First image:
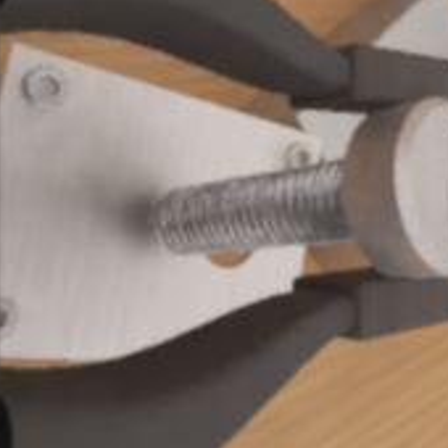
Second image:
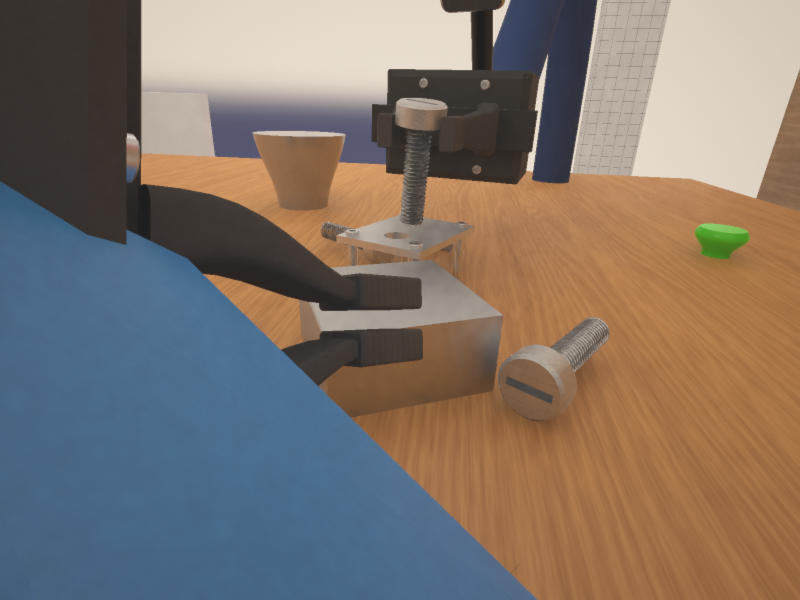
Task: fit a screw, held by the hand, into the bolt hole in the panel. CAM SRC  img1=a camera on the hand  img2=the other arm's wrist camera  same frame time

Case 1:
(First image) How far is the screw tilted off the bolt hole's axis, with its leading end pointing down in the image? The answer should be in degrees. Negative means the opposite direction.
6

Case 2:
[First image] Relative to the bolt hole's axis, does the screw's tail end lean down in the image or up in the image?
Up

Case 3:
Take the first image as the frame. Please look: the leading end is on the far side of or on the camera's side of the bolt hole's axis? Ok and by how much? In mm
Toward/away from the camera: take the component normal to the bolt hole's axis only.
12.8 mm to the camera's side

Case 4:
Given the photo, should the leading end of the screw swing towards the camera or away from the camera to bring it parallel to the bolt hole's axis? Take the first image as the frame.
Away

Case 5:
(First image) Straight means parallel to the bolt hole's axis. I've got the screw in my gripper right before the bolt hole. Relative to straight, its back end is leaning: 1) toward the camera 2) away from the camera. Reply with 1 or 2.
2

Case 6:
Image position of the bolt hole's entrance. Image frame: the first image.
[230, 233]

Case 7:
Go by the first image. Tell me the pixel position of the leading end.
[179, 222]

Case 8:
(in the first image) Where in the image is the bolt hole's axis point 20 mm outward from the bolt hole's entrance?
[295, 237]

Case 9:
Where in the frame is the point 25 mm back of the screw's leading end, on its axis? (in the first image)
[282, 208]

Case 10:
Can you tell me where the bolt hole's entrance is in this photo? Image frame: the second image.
[397, 235]

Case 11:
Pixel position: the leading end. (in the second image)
[411, 222]

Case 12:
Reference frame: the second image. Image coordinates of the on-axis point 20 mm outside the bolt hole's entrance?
[398, 194]

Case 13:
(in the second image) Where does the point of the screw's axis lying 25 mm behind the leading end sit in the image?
[415, 173]

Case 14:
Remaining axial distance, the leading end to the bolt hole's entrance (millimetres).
4.3 mm

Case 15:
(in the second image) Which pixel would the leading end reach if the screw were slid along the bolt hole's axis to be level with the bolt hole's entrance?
[410, 230]

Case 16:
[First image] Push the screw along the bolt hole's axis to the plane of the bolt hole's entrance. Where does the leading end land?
[167, 221]
